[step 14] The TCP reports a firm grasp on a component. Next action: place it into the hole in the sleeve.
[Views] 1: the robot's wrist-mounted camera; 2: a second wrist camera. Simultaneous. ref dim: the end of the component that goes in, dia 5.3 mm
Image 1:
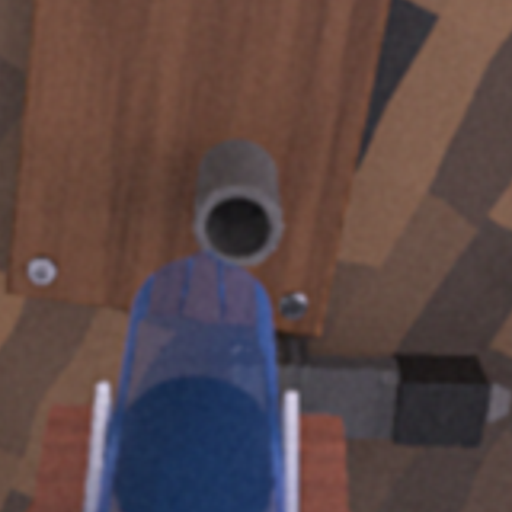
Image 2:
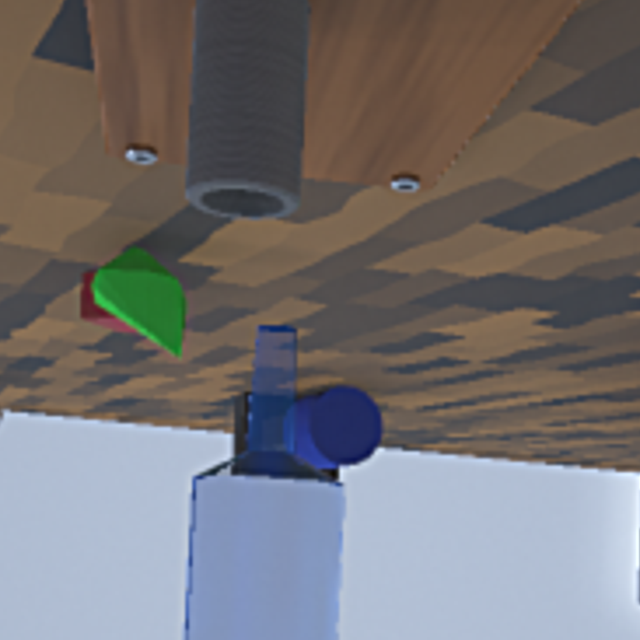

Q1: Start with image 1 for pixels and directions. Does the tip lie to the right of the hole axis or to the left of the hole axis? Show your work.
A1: Tip at [204, 264], hole at [238, 227]
Gap along the axis ≈ 13.1 mm
Pushed straight in, it lands at [206, 226]
Its miss has a component of 31.5 px to the left
Scale that way ≈ 7.32 px/mm
Offset = 31.5 / 7.32 = 4.3 mm
Answer: left
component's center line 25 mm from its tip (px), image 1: [199, 357]
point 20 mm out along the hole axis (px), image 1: [239, 288]
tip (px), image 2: [277, 328]
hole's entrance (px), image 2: [242, 203]
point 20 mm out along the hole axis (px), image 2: [232, 391]
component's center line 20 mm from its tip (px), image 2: [267, 517]
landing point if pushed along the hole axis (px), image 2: [283, 205]
